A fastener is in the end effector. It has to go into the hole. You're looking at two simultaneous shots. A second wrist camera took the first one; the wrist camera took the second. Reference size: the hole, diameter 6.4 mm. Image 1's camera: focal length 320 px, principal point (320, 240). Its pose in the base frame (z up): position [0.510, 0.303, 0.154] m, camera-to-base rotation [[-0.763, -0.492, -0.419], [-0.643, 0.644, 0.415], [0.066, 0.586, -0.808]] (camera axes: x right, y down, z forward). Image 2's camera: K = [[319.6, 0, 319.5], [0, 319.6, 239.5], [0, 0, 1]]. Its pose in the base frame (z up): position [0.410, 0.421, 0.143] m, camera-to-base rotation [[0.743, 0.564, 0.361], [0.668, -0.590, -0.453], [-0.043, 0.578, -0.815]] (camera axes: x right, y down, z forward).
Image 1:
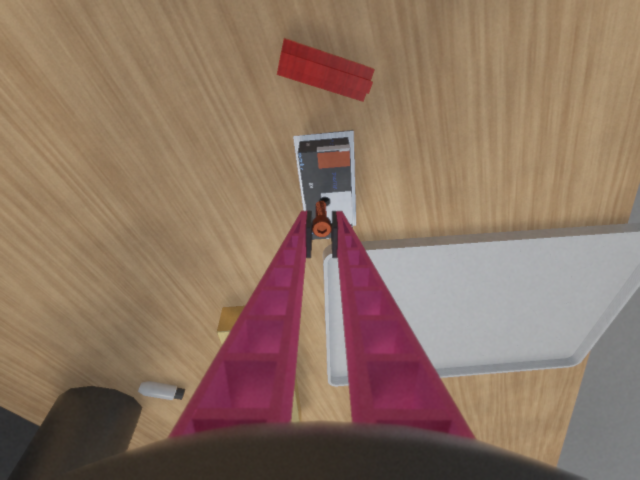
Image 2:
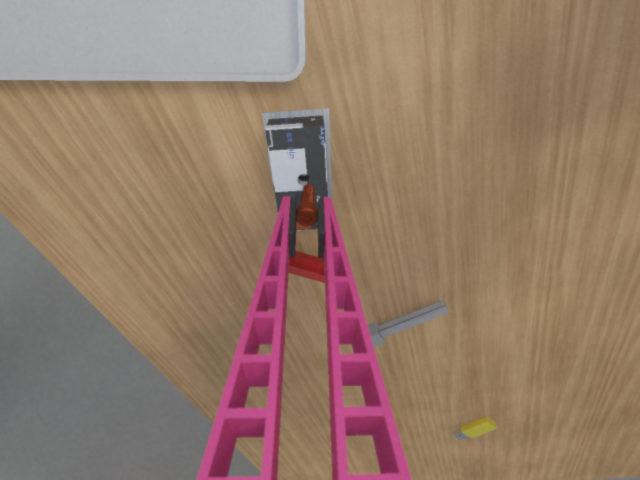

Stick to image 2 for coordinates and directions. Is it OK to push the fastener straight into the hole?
No. Swing the fastener's tail end 3 degrees toward the viewer, pivoting on its tip. Move the fastener 2.3 mm to the left and 1.5 mm toward the viewer. Then push it straight in.
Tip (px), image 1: (320, 205)
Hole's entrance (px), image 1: (324, 201)
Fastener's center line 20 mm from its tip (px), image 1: (321, 224)
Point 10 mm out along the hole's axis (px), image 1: (325, 211)
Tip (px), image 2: (308, 189)
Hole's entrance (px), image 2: (303, 180)
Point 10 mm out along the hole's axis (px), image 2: (303, 189)
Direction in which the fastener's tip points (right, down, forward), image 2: [0.00, -0.62, 0.79]
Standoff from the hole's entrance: 6.7 mm
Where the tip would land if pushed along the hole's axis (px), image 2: (308, 183)
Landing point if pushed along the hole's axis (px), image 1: (320, 199)
